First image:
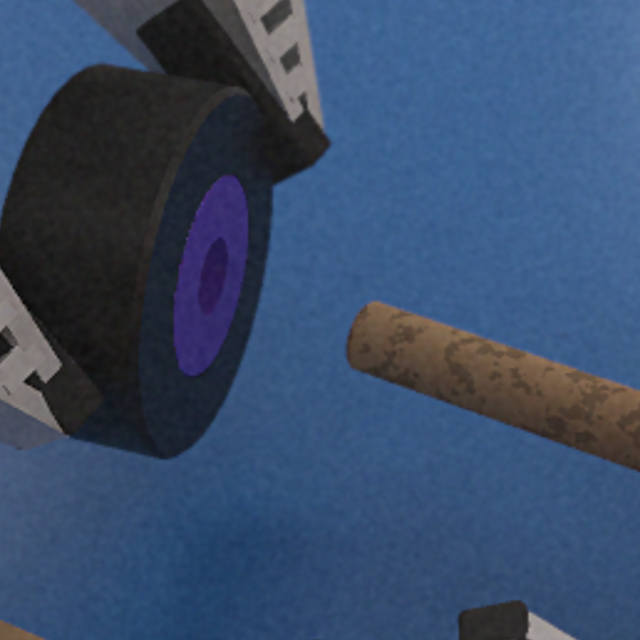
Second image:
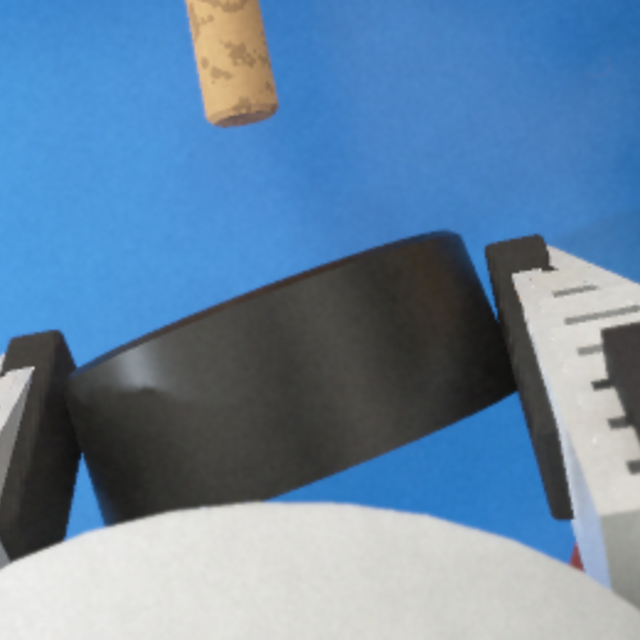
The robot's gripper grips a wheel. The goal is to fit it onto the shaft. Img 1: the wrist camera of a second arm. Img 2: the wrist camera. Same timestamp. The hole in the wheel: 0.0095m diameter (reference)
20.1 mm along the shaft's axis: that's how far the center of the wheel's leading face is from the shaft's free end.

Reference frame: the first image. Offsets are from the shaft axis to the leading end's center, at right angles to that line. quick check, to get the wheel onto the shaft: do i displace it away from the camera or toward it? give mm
toward the camera, 2.0 mm
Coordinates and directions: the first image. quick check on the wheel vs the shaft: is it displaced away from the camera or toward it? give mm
away from the camera, 2.0 mm
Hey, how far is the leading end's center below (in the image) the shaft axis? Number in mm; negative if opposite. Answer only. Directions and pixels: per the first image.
-0.6
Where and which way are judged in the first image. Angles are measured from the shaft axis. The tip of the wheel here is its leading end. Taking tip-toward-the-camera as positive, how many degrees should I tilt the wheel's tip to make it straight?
7 degrees
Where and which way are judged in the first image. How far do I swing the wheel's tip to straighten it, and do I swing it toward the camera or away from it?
7°, toward the camera
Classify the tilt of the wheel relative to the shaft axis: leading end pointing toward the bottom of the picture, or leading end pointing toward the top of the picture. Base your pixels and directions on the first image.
up
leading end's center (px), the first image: (213, 276)
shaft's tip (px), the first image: (359, 333)
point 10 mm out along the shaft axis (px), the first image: (280, 305)
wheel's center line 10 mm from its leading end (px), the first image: (134, 260)
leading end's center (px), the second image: (262, 306)
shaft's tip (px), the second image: (244, 119)
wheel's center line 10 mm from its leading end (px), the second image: (296, 397)
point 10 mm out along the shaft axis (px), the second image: (260, 208)
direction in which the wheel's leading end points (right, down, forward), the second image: [-0.35, -0.90, 0.27]
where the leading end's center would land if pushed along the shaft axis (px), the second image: (229, 124)
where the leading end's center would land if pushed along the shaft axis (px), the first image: (366, 329)
